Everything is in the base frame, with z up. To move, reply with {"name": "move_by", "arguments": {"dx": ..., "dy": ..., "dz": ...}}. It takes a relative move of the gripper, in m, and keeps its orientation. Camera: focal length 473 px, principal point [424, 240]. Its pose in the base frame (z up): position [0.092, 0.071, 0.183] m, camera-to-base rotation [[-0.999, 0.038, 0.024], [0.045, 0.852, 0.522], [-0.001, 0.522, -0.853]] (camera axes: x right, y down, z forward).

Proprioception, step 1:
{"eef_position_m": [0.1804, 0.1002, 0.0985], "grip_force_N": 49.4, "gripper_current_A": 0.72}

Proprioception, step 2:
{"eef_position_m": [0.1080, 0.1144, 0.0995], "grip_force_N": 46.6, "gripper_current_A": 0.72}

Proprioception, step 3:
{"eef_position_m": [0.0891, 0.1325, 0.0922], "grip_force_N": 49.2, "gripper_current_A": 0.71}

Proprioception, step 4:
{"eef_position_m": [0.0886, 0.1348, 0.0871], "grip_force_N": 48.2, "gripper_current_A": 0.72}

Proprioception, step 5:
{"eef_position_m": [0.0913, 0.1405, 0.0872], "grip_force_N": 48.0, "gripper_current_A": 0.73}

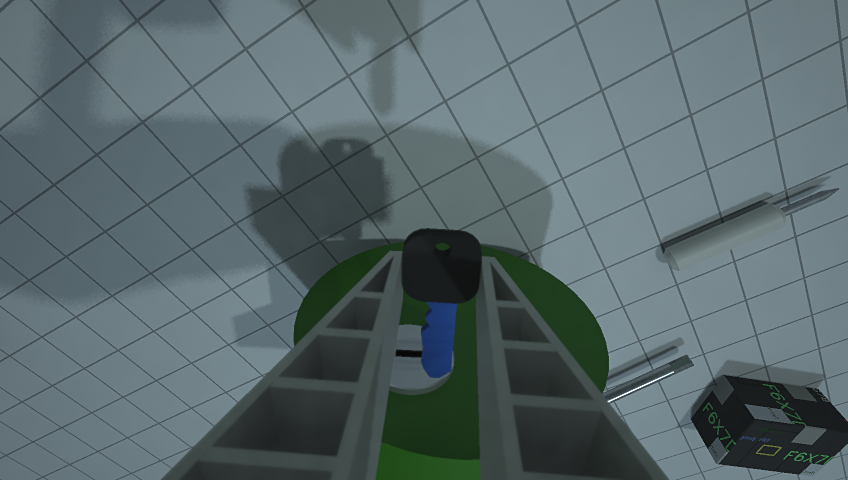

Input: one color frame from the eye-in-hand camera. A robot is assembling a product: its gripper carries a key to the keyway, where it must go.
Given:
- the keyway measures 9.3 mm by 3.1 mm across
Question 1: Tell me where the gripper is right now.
[0.0913, 0.1405, 0.0872]
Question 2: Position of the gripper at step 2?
[0.1080, 0.1144, 0.0995]
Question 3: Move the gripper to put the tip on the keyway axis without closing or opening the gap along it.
{"name": "move_by", "arguments": {"dx": 0.0066, "dy": -0.0008, "dz": -0.0163}}
